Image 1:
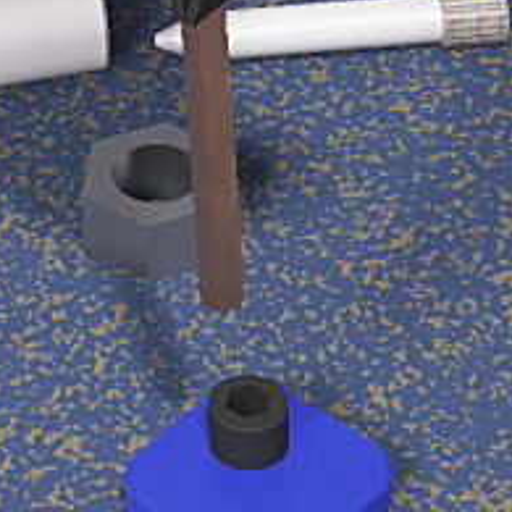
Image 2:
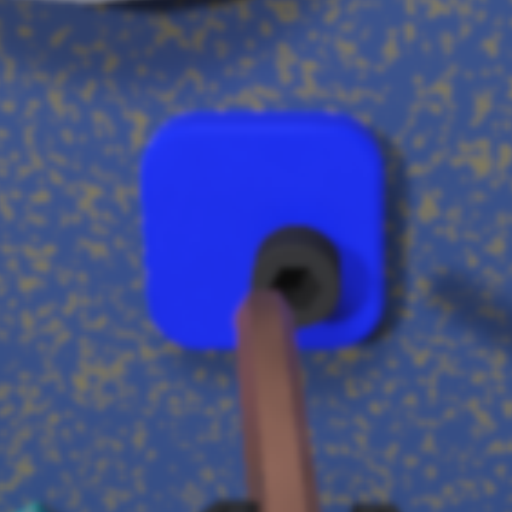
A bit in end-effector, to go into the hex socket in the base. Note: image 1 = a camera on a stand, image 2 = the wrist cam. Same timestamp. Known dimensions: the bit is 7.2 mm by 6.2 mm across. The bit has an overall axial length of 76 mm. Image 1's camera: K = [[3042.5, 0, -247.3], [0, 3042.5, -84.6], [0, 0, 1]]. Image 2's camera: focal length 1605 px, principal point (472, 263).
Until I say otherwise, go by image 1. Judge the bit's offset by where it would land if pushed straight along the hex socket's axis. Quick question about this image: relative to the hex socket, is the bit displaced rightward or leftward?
It's displaced leftward.

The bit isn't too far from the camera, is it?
No, it isn't.

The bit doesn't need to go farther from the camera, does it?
Yes, it does.

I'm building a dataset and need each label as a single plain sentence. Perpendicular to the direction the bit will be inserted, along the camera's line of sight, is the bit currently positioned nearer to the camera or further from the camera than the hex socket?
It is positioned nearer to the camera.

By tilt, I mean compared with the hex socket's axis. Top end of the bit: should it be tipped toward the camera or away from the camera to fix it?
toward

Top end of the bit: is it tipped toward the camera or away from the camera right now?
away

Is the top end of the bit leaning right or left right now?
Left
